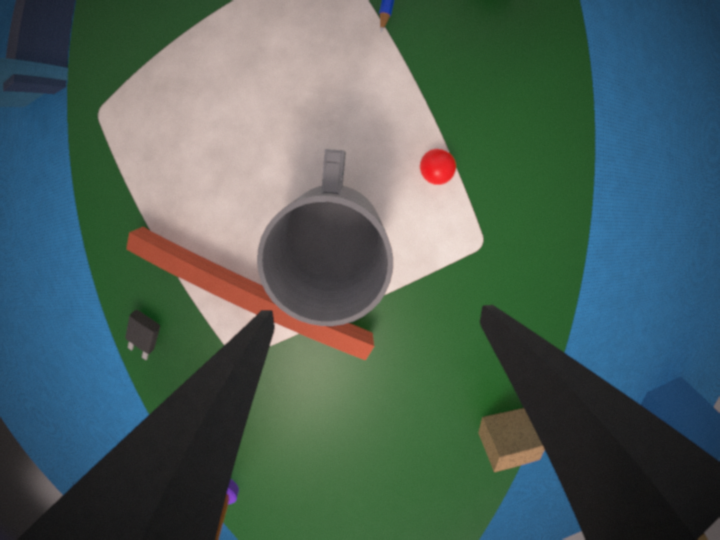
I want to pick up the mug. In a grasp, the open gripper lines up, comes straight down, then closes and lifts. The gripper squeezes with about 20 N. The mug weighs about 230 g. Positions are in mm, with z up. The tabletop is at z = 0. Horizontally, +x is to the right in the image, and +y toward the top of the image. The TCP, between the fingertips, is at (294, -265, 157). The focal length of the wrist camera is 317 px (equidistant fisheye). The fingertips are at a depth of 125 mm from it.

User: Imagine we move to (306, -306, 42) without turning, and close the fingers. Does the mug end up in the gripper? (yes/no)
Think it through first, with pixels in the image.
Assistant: Open fingertips: (327, 293) and (434, 291)
Their height above the table: 42 mm
Way in: a finger hits the mug at (317, 320).
Answer: no
